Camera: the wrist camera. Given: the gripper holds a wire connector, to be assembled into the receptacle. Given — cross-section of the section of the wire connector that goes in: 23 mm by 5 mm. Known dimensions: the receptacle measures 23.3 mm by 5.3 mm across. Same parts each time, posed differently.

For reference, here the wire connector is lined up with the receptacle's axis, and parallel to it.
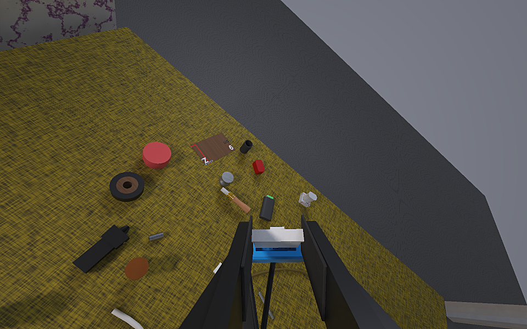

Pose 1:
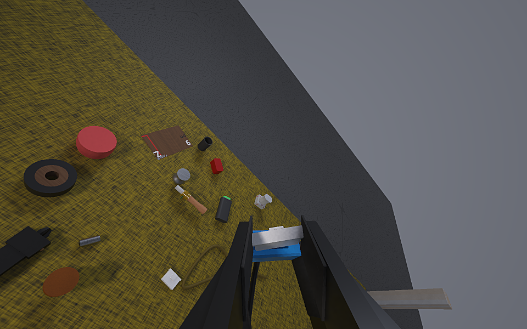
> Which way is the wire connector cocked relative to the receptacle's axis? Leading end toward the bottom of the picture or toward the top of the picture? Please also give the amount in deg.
Up, 1 degree

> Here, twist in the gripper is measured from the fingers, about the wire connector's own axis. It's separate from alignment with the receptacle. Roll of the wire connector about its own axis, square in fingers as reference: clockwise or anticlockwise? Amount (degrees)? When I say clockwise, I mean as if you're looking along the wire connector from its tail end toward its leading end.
Anticlockwise, 8 degrees

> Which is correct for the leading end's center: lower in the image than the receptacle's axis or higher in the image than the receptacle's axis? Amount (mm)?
Lower, 0.4 mm

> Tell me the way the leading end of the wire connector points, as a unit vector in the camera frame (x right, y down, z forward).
[0.02, 0.54, 0.84]

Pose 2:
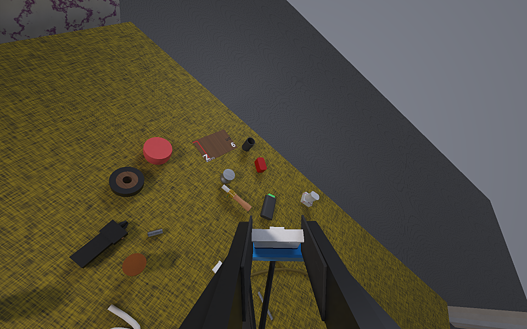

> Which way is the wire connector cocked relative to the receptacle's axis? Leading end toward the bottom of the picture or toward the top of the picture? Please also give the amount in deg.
0 degrees

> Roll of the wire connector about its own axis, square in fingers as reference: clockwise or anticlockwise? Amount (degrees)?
Clockwise, 1 degree

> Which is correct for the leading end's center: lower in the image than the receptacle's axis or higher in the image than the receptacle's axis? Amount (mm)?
Higher, 0.1 mm

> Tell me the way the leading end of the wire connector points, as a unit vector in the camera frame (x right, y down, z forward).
[0.02, 0.54, 0.84]

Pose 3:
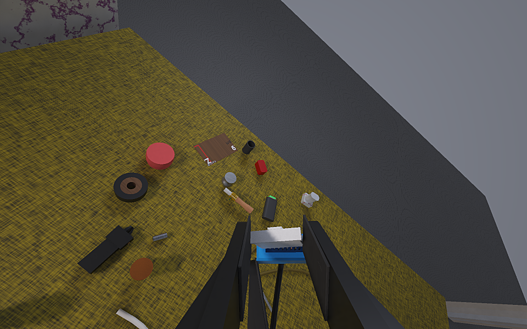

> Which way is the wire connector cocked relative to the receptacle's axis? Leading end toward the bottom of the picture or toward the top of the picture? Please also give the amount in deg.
0 degrees

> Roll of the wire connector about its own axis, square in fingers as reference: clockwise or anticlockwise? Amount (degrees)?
0 degrees

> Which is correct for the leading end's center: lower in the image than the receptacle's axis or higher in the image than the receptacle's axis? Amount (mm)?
Higher, 0.5 mm

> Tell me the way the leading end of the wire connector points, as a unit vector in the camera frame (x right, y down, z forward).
[0.29, 0.52, 0.81]

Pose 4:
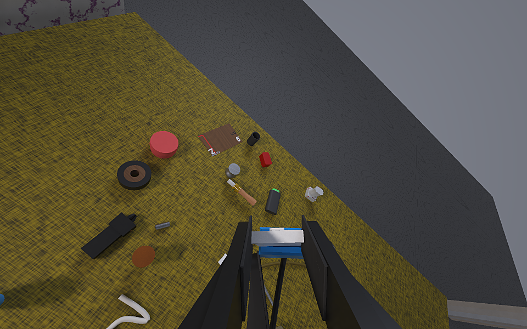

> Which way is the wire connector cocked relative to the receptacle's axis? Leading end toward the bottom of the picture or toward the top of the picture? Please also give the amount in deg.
Up, 3 degrees

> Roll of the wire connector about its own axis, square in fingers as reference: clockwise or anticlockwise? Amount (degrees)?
0 degrees

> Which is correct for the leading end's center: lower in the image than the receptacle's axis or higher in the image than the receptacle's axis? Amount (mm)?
0.0 mm

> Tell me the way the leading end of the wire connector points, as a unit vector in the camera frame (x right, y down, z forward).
[0.13, 0.46, 0.88]

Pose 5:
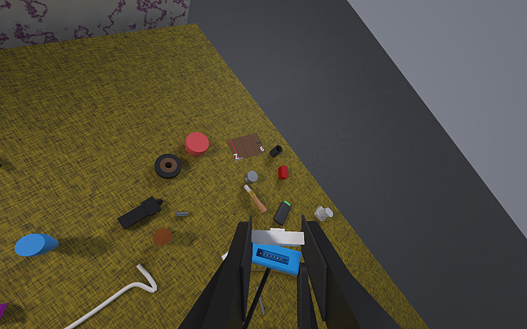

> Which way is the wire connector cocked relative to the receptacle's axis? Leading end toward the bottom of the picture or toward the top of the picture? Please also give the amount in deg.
Up, 6 degrees

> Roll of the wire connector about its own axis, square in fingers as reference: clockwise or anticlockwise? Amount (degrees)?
Clockwise, 3 degrees

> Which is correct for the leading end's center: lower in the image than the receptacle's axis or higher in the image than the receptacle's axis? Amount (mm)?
Higher, 2.8 mm

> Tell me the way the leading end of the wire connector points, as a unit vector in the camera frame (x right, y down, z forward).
[0.04, 0.44, 0.90]
